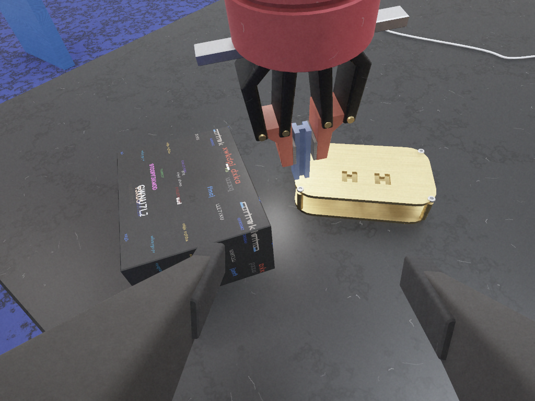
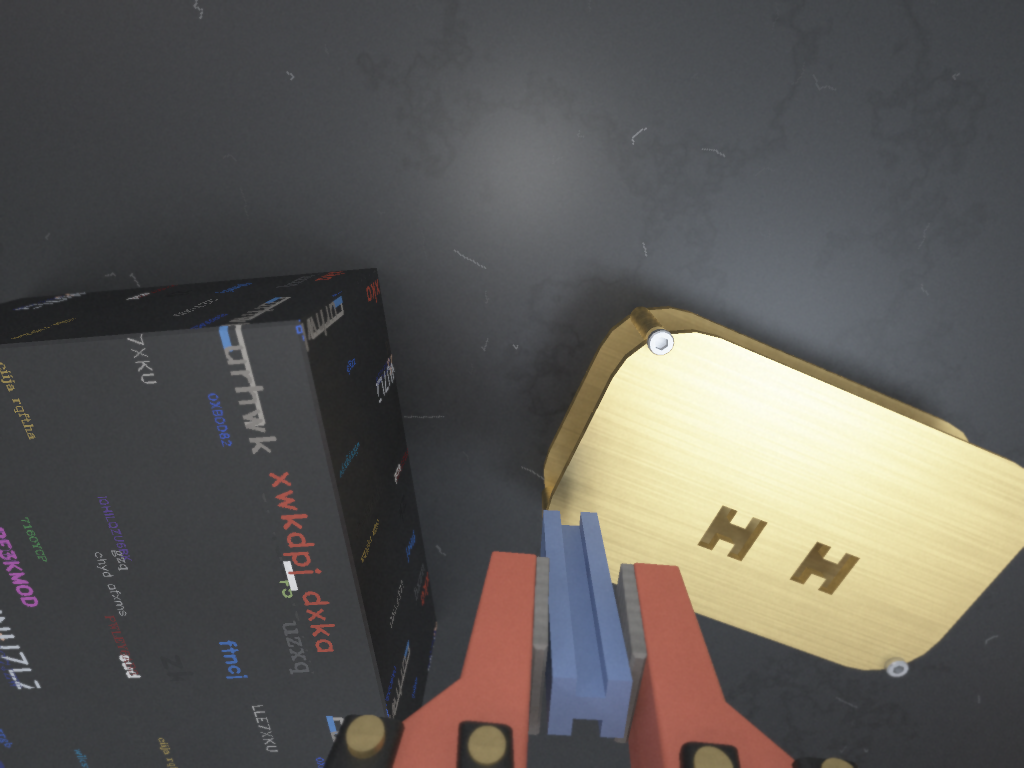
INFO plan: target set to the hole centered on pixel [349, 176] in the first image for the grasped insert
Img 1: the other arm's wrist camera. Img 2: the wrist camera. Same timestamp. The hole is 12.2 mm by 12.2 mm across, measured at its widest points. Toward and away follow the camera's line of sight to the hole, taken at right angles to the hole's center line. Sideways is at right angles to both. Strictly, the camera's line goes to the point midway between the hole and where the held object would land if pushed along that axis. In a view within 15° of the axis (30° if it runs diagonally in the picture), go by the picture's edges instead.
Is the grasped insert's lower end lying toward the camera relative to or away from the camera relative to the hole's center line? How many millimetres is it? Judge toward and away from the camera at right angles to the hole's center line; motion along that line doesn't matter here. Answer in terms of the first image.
Toward, 10.8 mm
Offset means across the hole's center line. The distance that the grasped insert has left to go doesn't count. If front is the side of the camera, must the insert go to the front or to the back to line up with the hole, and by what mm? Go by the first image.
To the back, 10.8 mm.
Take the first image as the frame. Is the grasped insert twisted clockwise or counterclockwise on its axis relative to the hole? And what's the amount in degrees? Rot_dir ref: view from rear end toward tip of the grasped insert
Counterclockwise, 20°
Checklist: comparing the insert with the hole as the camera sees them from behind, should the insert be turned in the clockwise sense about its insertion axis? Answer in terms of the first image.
Yes
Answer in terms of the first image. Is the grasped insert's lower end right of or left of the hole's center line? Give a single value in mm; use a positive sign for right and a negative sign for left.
-39.2
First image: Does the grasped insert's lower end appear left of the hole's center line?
Yes
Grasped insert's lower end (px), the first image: (300, 173)
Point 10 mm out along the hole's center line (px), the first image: (351, 167)
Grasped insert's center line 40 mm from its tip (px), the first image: (300, 132)
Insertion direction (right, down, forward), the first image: [0.06, 0.66, 0.75]
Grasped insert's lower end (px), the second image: (568, 533)
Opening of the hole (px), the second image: (732, 533)
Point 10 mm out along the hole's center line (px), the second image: (747, 560)
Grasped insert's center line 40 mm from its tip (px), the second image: (585, 682)
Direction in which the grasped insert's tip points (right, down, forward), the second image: [0.02, -0.36, 0.93]
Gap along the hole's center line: 9.2 mm
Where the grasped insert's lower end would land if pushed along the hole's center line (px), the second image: (565, 511)
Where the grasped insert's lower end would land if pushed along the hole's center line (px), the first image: (300, 181)
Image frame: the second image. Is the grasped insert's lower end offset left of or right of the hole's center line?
Left
